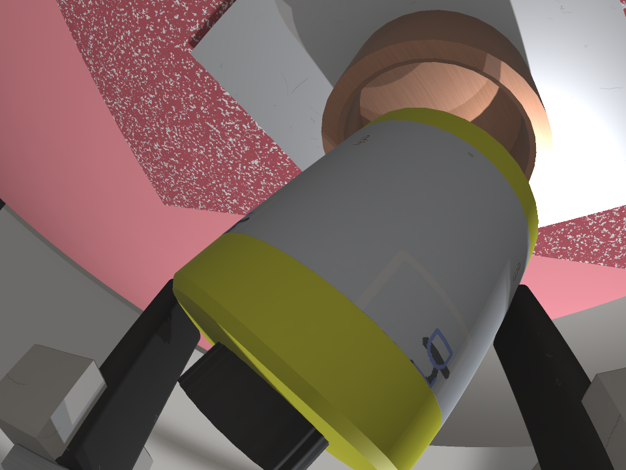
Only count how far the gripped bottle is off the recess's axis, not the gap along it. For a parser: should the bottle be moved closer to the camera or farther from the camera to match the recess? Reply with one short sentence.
It should be moved closer to the camera.
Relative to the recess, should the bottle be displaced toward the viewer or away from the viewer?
Toward the viewer
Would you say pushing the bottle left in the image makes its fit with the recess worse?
No
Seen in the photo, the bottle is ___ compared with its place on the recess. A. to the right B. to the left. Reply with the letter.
A
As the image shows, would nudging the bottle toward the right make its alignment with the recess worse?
Yes
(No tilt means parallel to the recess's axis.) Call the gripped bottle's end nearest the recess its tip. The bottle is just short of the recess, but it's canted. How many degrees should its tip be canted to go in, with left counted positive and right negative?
+21°
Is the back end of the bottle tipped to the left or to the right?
left
